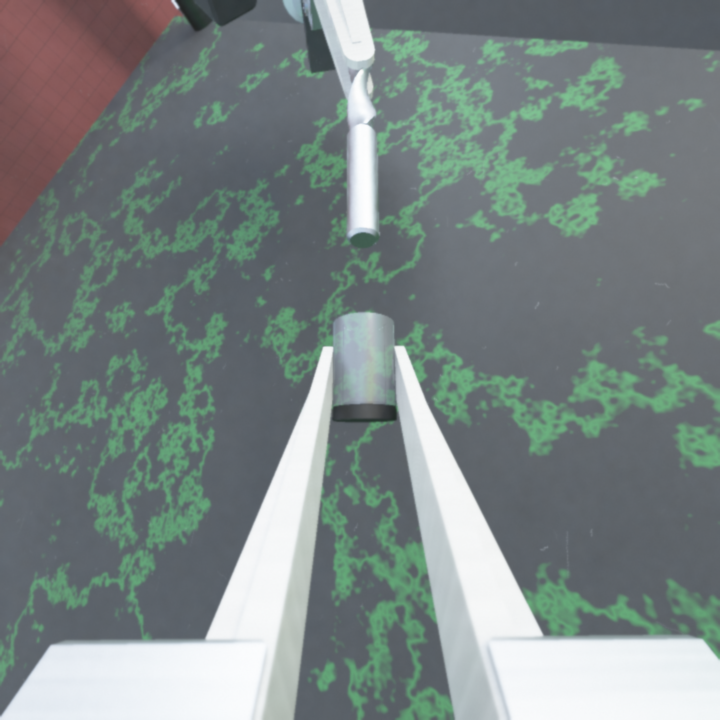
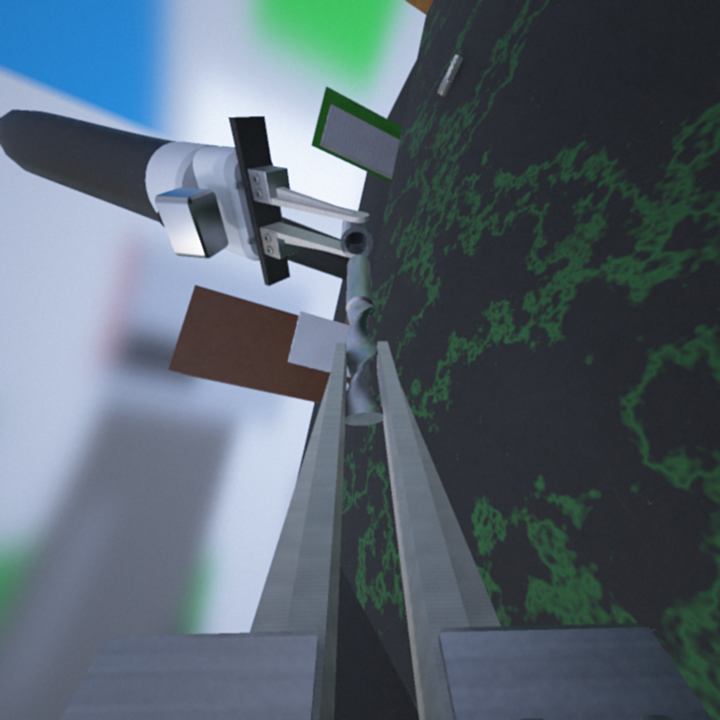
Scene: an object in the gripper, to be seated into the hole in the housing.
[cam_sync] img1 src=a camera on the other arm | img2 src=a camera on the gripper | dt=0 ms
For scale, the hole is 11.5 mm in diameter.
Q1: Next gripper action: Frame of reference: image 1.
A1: Move the object 1 mm closer to the camera. Then guide it straight in.
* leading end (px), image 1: (363, 240)
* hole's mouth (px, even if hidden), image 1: (363, 324)
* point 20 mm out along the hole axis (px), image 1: (362, 260)
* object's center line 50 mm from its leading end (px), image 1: (361, 112)
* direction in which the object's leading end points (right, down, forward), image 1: [0.01, 0.97, -0.25]
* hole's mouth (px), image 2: (356, 243)
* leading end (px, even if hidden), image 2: (358, 264)
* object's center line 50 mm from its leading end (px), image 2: (360, 326)
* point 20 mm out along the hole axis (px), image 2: (357, 258)
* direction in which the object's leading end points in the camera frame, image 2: [-0.02, -0.64, 0.77]
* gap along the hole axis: 27 mm
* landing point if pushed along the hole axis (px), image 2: (357, 243)
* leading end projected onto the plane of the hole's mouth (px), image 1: (363, 325)
